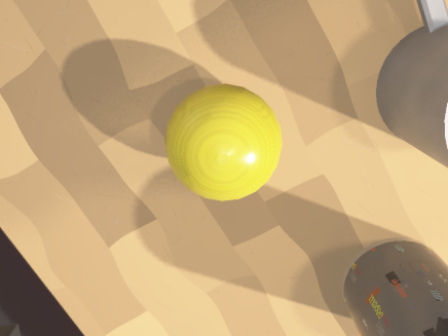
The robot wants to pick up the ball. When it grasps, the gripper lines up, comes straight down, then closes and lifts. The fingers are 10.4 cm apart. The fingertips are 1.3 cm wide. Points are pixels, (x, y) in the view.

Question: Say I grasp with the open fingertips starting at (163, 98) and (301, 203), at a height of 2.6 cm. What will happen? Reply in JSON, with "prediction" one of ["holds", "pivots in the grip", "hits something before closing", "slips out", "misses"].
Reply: {"prediction": "holds"}
